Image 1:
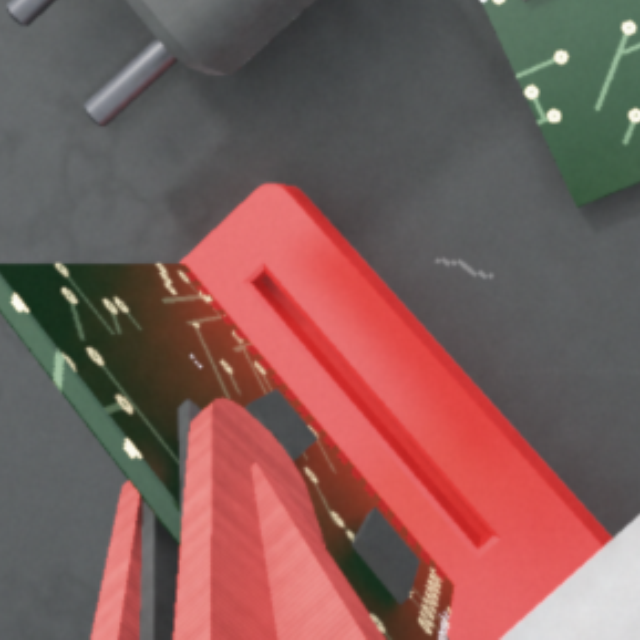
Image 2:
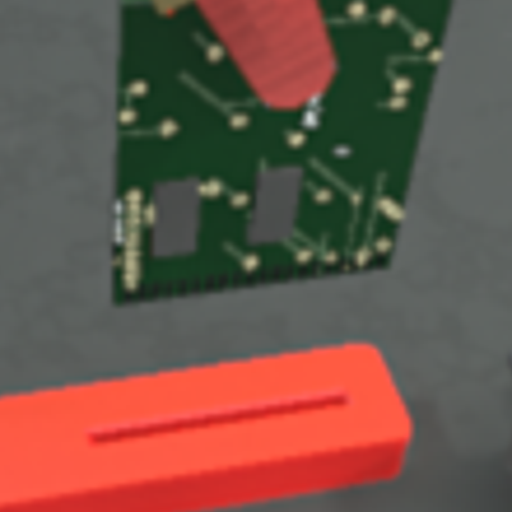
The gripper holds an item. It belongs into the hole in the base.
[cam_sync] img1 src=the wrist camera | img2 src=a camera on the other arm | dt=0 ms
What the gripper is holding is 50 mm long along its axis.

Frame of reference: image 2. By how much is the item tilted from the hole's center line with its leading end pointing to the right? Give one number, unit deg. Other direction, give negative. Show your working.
Leading end at (252, 284)
30 mm back along its center line: (275, 117)
If it were straight, that would be at (270, 107)
The difference has a component of 5.6 px to the right
At about 7.74 px/mm, that's 5.6 / 7.74 = 0.7 mm
Its rear end leans asin(0.7 / 30) = 1° that way, so its leading end points to the left
Answer: -1
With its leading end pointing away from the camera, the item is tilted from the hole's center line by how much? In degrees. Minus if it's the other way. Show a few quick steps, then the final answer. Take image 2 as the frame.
If it were straight, the item would be seen about 49° from end-on
It's seen about 45° from end-on
Its rear end leans 49 - 45 = 4° nearer to the camera, so its leading end points further from the camera
Answer: 4
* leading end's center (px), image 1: (308, 421)
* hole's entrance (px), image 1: (365, 404)
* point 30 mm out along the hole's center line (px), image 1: (316, 453)
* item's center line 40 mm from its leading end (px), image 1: (215, 495)
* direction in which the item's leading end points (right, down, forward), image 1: [0.21, 0.19, 0.96]
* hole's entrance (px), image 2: (220, 416)
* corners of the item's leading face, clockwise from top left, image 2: (112, 299), (384, 262), (387, 270), (115, 308)
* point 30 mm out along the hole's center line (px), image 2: (233, 272)
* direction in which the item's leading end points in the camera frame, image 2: [-0.09, 0.52, 0.85]
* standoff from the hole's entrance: 28.0 mm
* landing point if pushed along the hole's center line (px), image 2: (239, 417)
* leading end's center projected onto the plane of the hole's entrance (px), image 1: (356, 382)
